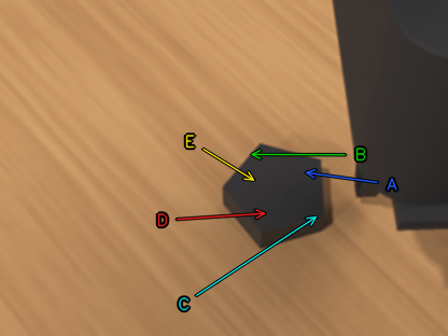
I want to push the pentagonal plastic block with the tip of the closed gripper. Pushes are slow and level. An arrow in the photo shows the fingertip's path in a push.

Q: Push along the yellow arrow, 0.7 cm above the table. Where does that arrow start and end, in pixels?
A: From [203, 148] to [253, 179]

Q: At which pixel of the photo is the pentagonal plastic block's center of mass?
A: [277, 195]

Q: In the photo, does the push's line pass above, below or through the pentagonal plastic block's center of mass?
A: Through it

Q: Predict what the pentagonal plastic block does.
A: It slides along with almost no turn.
